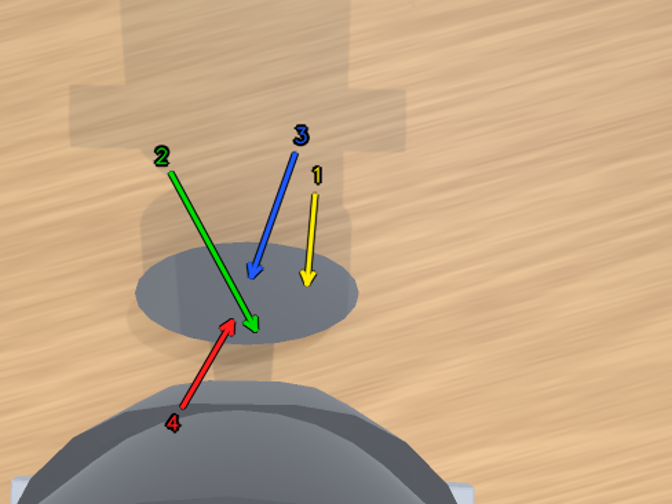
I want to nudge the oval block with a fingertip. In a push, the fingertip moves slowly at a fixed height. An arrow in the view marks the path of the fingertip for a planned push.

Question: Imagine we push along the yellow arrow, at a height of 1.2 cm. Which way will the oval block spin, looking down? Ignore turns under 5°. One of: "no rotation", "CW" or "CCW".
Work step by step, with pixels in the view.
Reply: The push goes from (315, 195) to (307, 283).
In the view, it goes mostly down.
The center of mass is at (247, 295).
The push's line passes right of the center of mass.
Pushing down, right of the center of mass, turns it clockwise.
Answer: CW
